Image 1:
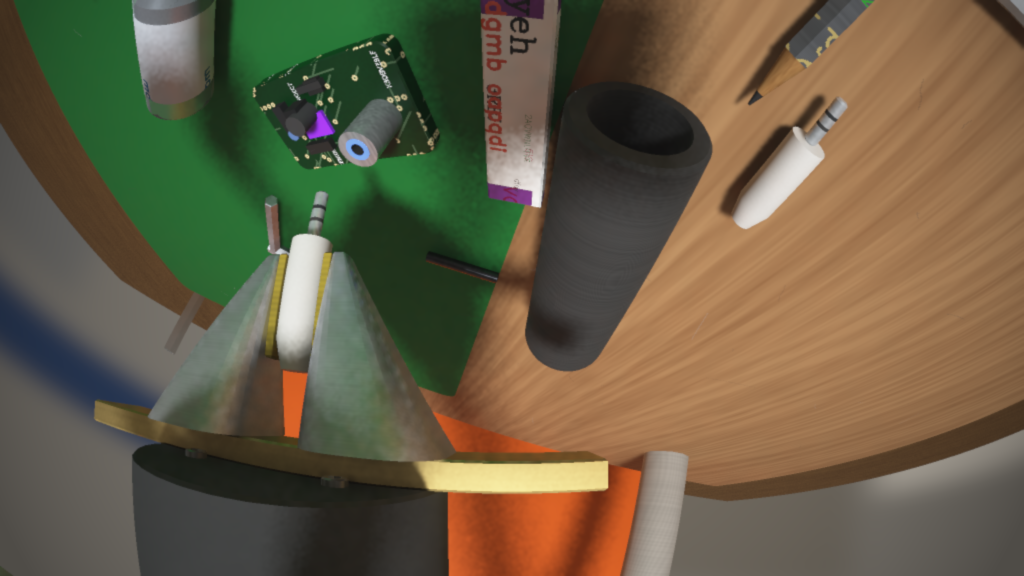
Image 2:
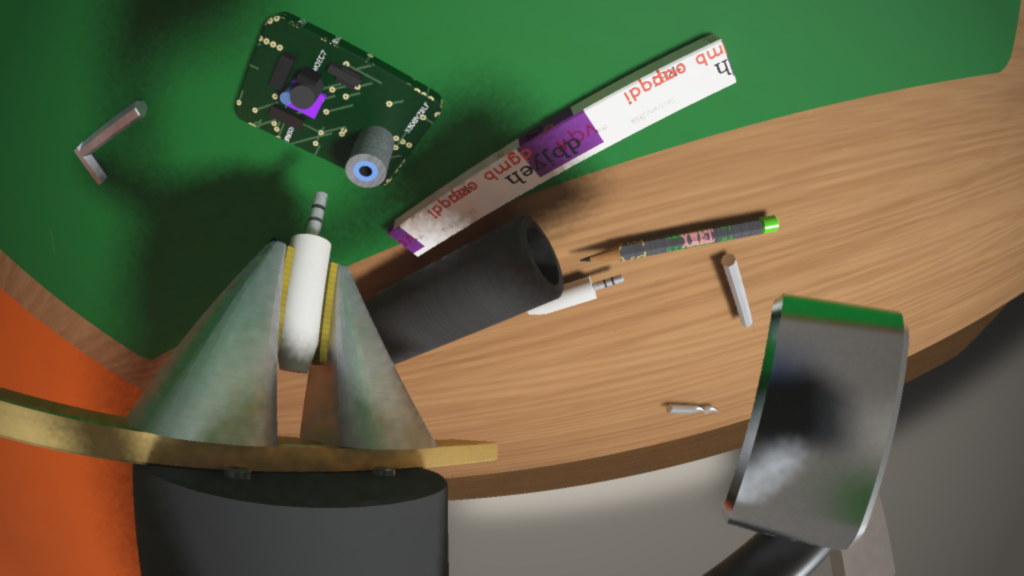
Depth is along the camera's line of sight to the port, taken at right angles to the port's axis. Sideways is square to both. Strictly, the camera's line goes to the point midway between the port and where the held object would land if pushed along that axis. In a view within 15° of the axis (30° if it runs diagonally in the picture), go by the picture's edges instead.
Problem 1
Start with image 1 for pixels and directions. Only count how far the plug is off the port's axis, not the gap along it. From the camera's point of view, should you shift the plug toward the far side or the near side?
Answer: The near side

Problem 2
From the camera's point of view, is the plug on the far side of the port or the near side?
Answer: The far side

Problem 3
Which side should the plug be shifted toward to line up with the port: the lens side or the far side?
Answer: the lens side

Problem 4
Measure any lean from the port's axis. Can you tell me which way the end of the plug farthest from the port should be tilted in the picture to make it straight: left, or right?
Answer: Left

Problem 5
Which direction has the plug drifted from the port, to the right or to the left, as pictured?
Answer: It has drifted to the left.
